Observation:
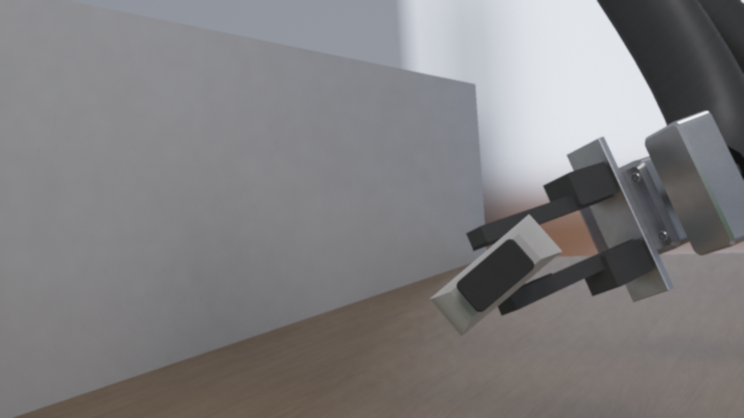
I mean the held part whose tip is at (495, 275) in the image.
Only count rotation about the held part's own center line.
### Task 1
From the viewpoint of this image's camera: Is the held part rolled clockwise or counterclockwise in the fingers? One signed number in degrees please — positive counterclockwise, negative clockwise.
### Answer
18
